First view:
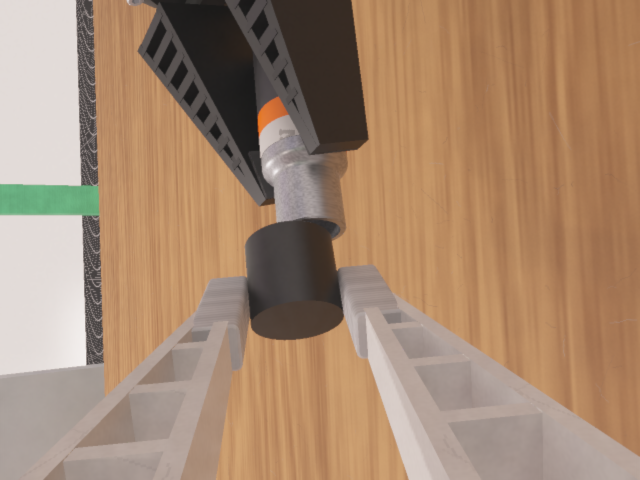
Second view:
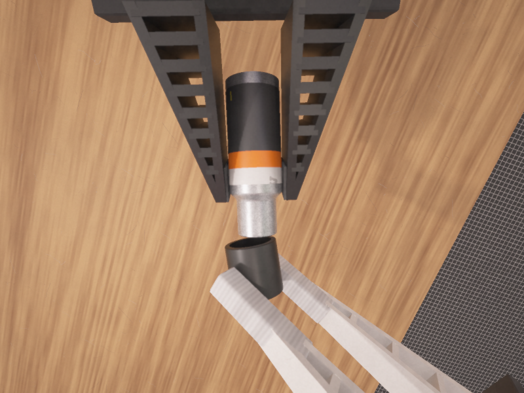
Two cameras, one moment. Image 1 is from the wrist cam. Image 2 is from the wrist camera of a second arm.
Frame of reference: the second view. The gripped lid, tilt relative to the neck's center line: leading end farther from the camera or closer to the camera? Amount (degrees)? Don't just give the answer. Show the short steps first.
Leading end at (250, 241)
10 mm back along its center line: (254, 265)
If it were straight, that would be at (251, 265)
The difference has a component of 0.4 px closer to the camera
At about 0.86 px/mm, that's 0.4 / 0.86 = 0.5 mm
Its tail end leans asin(0.5 / 10) = 3° that way, so its leading end points farther from the camera
Answer: 3° farther
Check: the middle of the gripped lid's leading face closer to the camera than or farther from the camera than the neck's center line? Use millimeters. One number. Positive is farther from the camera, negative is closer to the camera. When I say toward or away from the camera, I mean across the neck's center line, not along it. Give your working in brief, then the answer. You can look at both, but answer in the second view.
The second view: leading end at (250, 241), neck at (257, 233)
The first view: leading end at (288, 243), neck at (312, 232)
Let g be the gap along the axis, d the offset away from the second view's camera, and s the offset to the right in the second view
s ≈ -3.2 mm
In the second view it looks 3.4 mm out along the axis: 0.98 g - 0.22 d = 3.4
In the first view it looks -6.0 mm across the axis (right is positive): 0.84 d + 0.55 s = -6.0
Solving: g = 2.3 mm, d = -5.0 mm
Answer: -5.0
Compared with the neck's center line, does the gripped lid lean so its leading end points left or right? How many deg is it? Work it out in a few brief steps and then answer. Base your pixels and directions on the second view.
Leading end at (250, 241)
10 mm back along its center line: (254, 265)
If it were straight, that would be at (251, 265)
The difference has a component of 2.9 px right
At about 2.46 px/mm, that's 2.9 / 2.46 = 1.2 mm
Its tail end leans asin(1.2 / 10) = 7° that way, so its leading end points left
Answer: 7° left
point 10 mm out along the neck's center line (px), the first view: (316, 270)
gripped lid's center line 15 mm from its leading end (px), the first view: (295, 300)
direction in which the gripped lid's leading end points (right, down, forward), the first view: [-0.13, -0.85, 0.52]
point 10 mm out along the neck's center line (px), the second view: (258, 256)
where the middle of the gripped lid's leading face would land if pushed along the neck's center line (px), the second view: (250, 236)
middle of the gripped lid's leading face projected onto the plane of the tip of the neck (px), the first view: (287, 235)
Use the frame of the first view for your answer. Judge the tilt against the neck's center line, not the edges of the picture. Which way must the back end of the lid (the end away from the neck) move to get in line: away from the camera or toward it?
Away from the camera
